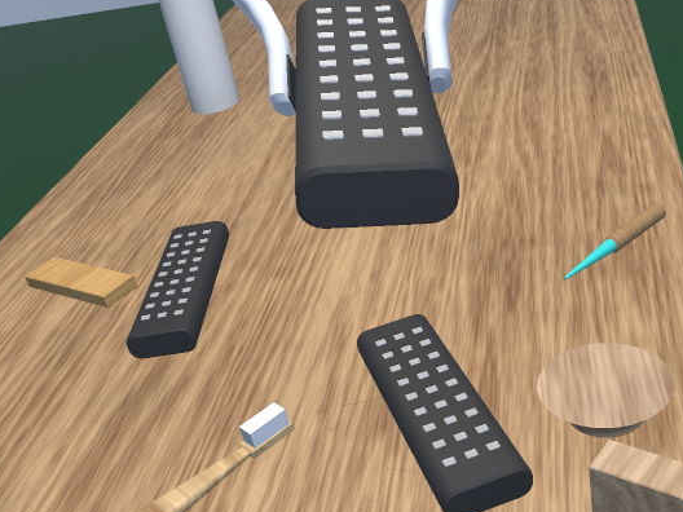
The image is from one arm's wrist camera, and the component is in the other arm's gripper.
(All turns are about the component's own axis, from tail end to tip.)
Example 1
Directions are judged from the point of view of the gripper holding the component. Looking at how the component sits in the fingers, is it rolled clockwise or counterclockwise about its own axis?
Counterclockwise
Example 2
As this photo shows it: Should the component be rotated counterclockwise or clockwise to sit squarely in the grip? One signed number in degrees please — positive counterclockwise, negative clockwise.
9.6
